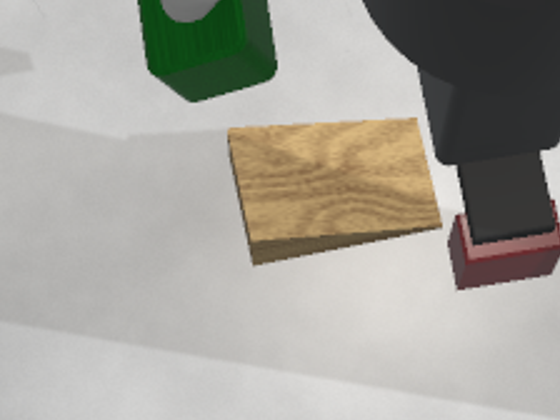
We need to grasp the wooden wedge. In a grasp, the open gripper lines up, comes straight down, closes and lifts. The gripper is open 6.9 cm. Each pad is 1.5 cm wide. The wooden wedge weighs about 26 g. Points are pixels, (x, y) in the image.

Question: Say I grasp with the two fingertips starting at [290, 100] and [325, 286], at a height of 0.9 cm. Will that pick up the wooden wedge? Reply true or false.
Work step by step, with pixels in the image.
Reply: Way in: clear.
The fingers overlap it by 1.3 cm from their tips.
Width at the pads: 4.0 cm
Once gripped, the pads press on it head-on.
Weight: about 26 g
Center of mass: [310, 188], 0.1 cm horizontally from the middle of where it's gripped
The pads can hold that.
Answer: true
